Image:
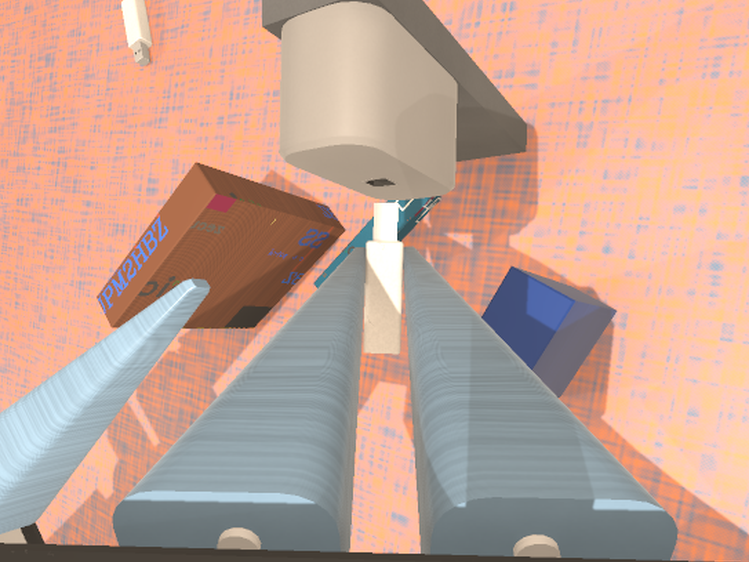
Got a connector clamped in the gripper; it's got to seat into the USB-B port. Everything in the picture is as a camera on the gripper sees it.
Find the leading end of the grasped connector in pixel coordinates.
(386, 204)

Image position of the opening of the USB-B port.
(380, 182)

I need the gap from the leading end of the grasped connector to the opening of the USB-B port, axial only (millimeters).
7 mm

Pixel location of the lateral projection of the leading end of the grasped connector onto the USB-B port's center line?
(379, 204)

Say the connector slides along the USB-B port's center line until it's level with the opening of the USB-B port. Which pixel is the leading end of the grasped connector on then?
(386, 182)

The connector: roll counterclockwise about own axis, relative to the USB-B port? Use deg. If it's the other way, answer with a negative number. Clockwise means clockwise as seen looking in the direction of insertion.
-28

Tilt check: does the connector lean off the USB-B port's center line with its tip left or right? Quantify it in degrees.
0°

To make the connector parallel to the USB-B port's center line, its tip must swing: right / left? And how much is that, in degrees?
0°
